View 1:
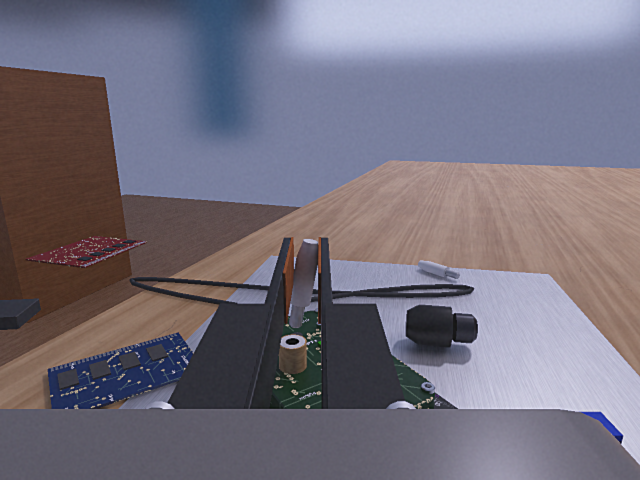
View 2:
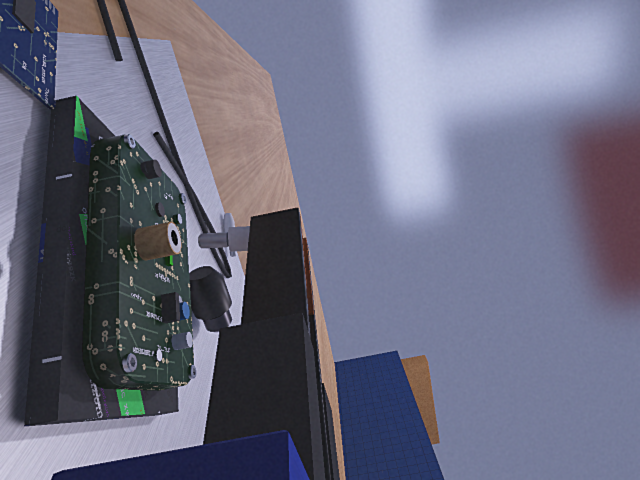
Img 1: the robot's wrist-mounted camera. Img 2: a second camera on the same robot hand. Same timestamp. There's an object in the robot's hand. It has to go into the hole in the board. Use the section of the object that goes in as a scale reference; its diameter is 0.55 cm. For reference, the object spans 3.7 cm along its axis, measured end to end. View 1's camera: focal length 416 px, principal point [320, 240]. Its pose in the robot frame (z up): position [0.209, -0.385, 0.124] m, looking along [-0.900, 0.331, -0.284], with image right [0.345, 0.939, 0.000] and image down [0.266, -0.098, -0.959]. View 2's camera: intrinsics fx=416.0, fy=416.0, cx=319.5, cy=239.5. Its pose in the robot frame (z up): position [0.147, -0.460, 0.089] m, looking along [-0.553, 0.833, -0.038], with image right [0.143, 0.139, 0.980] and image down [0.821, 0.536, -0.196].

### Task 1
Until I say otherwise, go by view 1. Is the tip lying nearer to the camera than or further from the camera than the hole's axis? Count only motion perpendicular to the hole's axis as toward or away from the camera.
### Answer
nearer
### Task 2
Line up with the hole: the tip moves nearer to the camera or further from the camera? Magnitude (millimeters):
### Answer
further, 3.4 mm
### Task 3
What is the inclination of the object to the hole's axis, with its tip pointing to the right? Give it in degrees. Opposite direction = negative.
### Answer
-11
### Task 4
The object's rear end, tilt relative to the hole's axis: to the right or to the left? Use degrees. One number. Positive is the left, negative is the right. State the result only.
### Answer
-11
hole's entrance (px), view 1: [292, 341]
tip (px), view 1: [294, 325]
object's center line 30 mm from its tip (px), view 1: [307, 258]
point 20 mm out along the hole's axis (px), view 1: [291, 299]
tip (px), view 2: [199, 241]
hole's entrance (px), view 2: [174, 237]
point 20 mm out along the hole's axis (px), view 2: [227, 227]
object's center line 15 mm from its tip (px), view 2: [240, 238]
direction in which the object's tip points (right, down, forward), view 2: [-0.99, 0.06, -0.09]
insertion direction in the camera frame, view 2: [-0.98, 0.20, 0.04]
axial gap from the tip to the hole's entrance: 9.3 mm
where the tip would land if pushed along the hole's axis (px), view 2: [174, 246]
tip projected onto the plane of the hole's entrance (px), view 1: [295, 345]
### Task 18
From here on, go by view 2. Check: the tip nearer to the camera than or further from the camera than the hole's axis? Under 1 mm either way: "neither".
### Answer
nearer
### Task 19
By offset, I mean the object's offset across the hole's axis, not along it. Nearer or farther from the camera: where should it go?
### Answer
farther
